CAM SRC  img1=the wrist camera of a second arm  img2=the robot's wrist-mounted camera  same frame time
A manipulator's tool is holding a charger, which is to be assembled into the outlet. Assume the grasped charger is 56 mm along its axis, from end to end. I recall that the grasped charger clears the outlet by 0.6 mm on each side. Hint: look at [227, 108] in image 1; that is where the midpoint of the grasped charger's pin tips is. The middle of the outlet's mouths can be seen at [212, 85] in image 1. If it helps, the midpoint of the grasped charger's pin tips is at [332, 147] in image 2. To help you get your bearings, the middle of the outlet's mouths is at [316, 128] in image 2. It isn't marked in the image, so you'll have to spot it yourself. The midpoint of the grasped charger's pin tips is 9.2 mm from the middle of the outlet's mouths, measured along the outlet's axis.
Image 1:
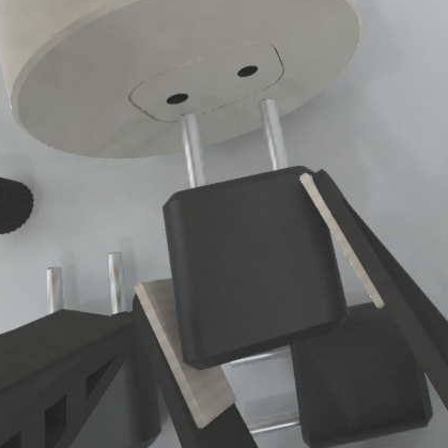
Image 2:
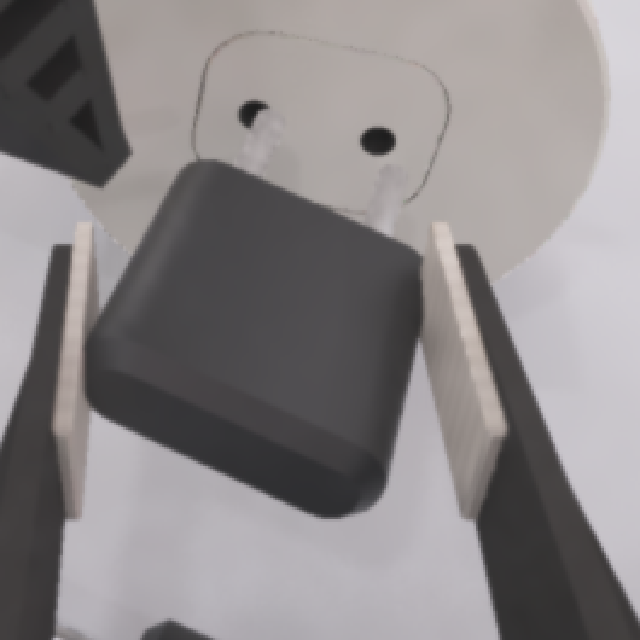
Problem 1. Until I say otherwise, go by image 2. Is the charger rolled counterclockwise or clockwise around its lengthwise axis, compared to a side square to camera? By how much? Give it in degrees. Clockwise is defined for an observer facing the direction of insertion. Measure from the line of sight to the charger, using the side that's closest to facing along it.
5° clockwise
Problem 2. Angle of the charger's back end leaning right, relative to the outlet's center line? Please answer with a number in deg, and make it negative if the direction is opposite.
-9
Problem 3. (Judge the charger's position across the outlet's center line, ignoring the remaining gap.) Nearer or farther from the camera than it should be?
nearer
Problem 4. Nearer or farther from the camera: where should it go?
farther
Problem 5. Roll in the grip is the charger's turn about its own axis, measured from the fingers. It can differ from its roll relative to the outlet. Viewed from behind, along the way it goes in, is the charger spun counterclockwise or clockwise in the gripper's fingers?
clockwise
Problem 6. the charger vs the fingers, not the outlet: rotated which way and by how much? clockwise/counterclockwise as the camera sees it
clockwise, 17°
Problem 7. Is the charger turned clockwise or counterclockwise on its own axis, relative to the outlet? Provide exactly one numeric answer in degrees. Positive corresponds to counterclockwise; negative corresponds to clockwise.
-9
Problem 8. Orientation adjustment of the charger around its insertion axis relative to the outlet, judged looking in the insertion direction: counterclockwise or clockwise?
counterclockwise
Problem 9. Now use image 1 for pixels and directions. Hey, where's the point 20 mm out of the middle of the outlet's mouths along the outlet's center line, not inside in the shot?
[238, 154]
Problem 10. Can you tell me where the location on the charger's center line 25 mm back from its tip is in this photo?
[246, 207]
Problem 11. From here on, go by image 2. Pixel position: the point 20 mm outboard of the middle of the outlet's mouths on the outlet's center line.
[307, 211]
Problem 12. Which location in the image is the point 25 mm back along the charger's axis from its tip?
[290, 258]
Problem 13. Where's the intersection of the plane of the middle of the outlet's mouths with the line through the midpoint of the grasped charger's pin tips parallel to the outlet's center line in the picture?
[335, 111]
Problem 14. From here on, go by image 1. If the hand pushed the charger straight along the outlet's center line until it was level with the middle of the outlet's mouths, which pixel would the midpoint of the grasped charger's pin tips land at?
[216, 76]
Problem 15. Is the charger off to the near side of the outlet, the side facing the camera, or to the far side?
near
